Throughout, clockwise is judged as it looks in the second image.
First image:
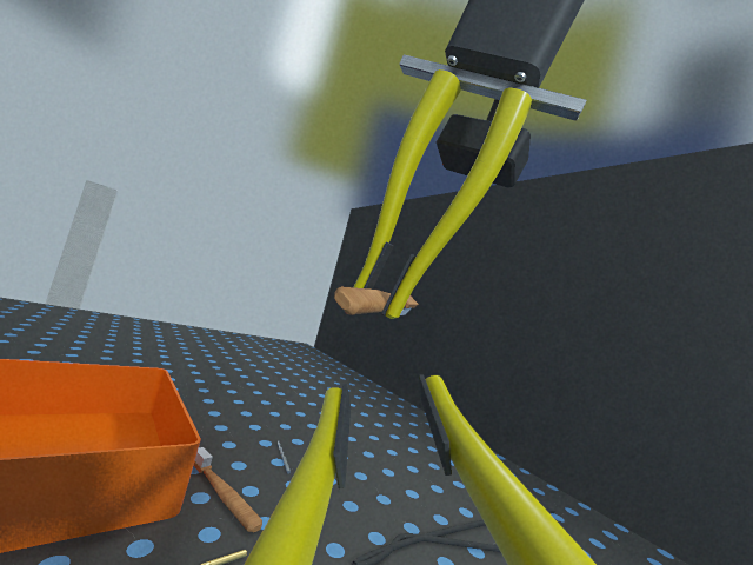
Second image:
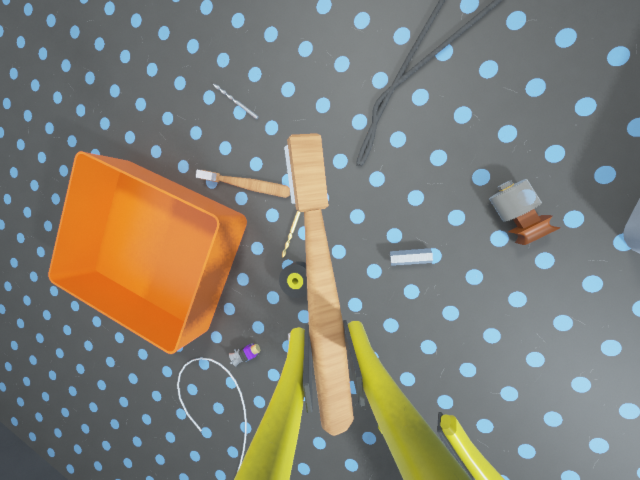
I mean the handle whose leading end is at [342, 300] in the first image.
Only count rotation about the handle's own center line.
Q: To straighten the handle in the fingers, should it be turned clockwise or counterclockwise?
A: Clockwise

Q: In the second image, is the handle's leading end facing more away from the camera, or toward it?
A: Away

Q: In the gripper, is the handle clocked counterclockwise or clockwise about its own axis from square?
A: Counterclockwise
